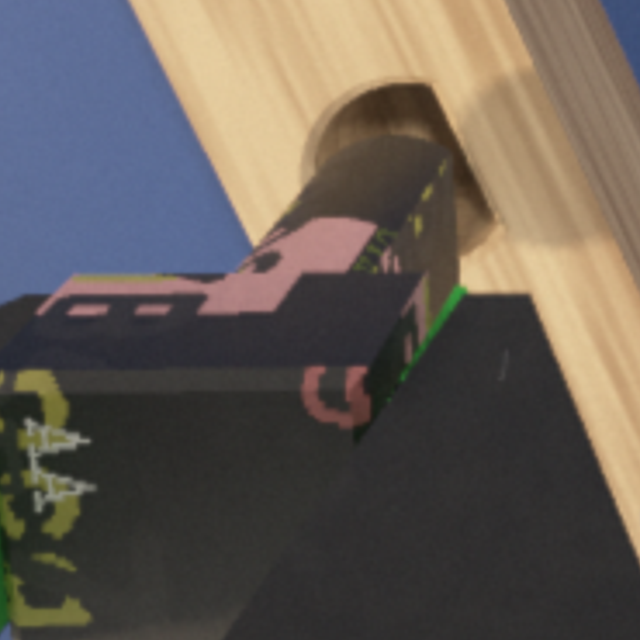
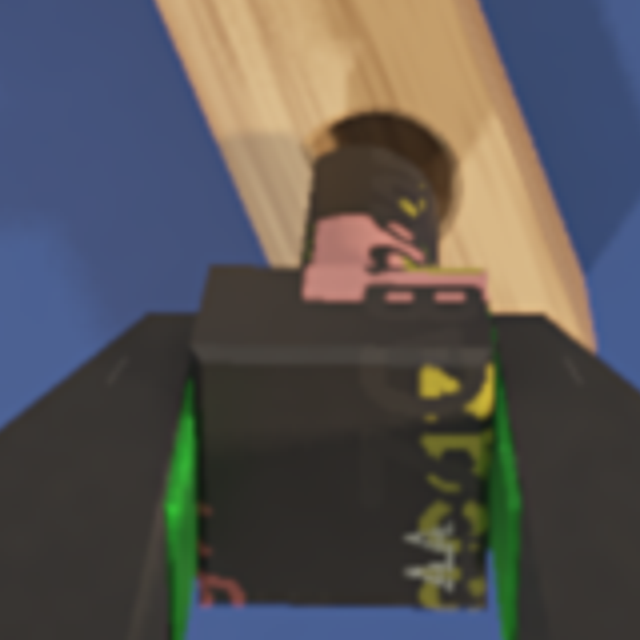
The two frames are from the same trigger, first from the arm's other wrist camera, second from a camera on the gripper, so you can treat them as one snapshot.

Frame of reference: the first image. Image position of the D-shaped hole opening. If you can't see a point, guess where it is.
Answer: [410, 179]
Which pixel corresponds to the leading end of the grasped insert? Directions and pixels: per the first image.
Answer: [402, 226]
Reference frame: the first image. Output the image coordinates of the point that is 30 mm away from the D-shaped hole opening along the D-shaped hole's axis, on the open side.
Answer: [314, 324]
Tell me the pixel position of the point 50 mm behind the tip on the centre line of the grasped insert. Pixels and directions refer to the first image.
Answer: [200, 532]
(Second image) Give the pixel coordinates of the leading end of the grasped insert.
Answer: [359, 216]
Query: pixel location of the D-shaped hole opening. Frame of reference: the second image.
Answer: [376, 187]
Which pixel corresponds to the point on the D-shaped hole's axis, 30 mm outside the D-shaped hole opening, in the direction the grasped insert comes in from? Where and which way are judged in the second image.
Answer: [367, 311]
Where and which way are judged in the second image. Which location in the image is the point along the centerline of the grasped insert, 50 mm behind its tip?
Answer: [342, 470]
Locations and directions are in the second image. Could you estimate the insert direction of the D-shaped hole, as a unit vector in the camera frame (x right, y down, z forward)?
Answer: [0.04, -0.29, 0.96]
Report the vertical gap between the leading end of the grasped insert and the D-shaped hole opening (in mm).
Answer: 9 mm
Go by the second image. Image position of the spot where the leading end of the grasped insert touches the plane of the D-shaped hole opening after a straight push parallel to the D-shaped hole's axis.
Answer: [362, 182]
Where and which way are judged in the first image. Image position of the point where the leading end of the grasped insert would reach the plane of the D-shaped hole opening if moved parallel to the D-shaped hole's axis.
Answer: [427, 186]
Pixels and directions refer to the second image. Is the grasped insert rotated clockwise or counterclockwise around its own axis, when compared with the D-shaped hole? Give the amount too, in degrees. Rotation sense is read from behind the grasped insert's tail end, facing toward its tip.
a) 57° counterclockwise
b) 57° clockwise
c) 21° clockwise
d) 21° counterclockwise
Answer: c
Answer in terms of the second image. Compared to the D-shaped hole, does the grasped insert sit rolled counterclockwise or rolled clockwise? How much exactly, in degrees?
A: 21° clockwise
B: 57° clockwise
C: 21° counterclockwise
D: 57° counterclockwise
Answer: A
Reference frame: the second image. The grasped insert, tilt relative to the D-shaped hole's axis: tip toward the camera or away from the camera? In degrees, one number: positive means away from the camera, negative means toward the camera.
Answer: 0
